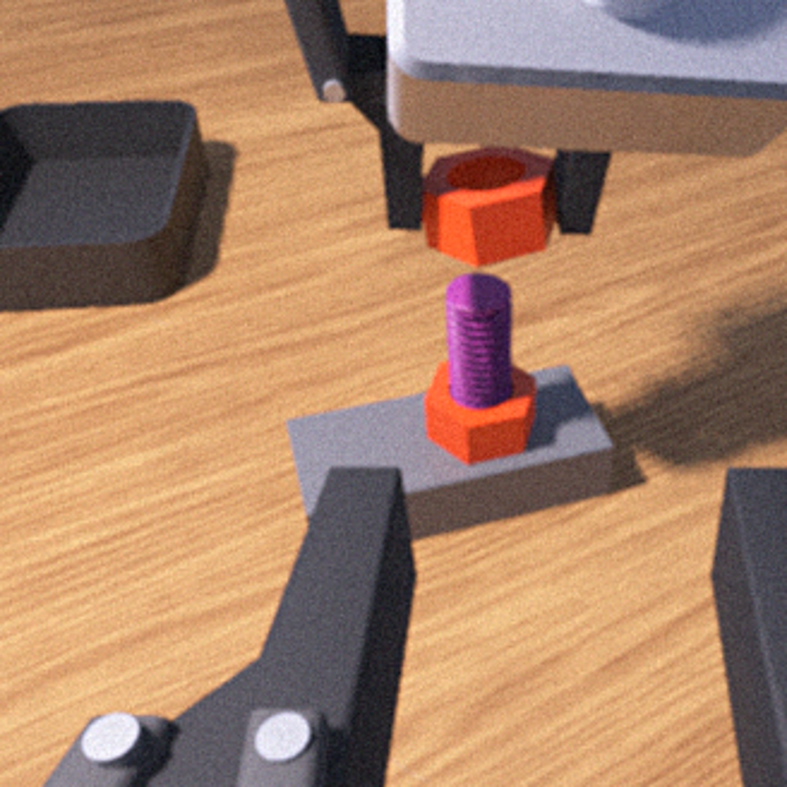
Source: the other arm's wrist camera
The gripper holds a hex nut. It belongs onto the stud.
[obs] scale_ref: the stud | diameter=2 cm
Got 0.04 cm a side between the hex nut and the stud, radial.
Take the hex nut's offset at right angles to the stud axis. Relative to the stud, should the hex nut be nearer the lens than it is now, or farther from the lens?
Farther

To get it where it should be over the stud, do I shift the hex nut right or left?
left

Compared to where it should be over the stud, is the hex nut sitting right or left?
right

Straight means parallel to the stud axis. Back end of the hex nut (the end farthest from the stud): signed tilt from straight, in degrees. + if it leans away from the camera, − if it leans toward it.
3.7°

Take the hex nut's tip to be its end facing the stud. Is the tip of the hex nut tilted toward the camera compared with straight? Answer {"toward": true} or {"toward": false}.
{"toward": true}

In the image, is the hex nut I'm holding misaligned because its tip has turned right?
Yes

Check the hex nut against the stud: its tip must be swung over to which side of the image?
Left

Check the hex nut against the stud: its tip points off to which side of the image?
Right
